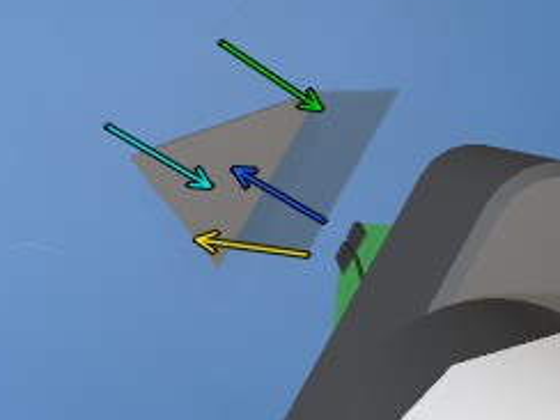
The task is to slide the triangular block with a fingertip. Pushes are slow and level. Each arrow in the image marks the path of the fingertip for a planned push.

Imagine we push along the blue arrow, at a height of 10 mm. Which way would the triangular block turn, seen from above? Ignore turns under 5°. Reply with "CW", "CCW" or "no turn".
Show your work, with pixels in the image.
The push goes from (323, 221) to (234, 169).
In the image, it goes mostly left.
The center of mass is at (225, 166).
The push's line passes through the center of mass.
Pushing left, through the center of mass, slides it with almost no turn.
Answer: no turn
